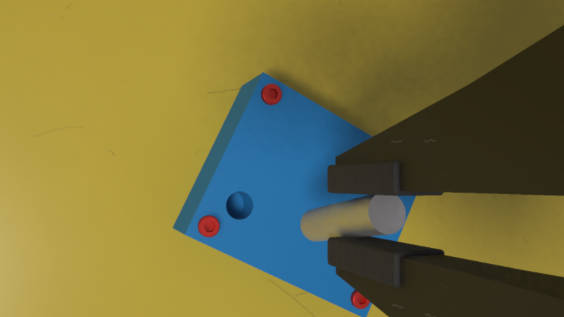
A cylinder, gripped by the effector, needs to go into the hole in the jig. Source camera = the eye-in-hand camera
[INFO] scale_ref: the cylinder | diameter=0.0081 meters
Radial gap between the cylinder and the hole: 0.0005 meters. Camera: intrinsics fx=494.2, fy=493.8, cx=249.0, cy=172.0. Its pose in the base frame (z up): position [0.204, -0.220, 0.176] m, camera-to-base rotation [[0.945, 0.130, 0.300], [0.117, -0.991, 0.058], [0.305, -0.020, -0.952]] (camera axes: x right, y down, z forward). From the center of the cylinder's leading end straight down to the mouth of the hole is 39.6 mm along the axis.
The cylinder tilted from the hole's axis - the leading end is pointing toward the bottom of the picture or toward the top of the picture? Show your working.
Leading end at (315, 224)
30 mm back along its center line: (382, 213)
If it were straight, that would be at (383, 237)
The difference has a component of 23.7 px toward the top of the picture
At about 5.27 px/mm, that's 23.7 / 5.27 = 4.5 mm
Its tail end leans asin(4.5 / 30) = 9° that way, so its leading end points toward the bottom of the picture
Answer: down
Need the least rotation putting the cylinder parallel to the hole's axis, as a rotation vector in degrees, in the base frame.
[9, 1, 0]
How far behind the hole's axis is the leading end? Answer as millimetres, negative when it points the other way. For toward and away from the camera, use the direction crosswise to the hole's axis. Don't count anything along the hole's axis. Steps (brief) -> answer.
Leading end at (315, 224), hole at (239, 205)
Gap along the axis ≈ 39.6 mm
Pushed straight in, it lands at (262, 215)
Its miss has a component of 24.1 px away from the viewer
Scale that way ≈ 2.96 px/mm
Offset = 24.1 / 2.96 = 8.1 mm
Answer: 8.1
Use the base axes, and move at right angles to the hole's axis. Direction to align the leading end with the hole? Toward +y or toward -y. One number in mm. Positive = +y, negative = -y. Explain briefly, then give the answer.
Move toward the bottom of the picture ≈ -1.7 mm, along [-0.06, -1.00, 0.00]
Move away from the viewer ≈ -8.1 mm, along [1.00, -0.06, 0.00]
y: -1.7 × -1.0 + -8.1 × -0.06 = 2.2 mm
Answer: 2.2
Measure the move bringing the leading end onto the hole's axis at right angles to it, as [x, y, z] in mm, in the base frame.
[-8.0, 2.2, 0.0]
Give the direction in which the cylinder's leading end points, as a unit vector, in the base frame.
[0.02, -0.15, -0.99]
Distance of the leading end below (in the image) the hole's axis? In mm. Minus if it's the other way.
1.7
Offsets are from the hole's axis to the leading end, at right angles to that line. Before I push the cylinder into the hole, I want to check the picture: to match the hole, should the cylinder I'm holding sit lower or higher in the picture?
higher
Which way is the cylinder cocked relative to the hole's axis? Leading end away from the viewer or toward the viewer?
away
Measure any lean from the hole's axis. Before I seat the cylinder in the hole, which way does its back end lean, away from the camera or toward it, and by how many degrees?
Toward the camera, by 2 degrees.
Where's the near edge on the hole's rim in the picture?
(226, 203)
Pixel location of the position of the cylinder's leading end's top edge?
(317, 208)
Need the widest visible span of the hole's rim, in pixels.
28 px
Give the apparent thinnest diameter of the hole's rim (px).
27 px
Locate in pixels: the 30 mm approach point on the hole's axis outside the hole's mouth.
(272, 210)
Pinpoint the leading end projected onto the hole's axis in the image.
(286, 212)
